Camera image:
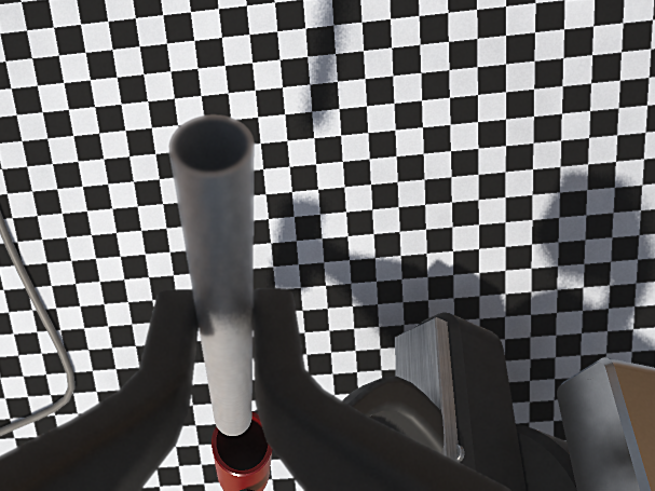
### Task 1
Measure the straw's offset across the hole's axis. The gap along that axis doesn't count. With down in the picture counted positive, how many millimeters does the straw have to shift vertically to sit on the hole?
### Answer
-2 mm
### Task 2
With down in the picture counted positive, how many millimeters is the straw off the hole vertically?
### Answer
2 mm
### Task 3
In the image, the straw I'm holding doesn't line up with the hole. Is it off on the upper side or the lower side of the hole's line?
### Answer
lower
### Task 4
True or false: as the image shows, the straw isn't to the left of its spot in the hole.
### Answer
False
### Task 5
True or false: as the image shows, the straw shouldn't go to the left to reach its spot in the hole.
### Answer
True
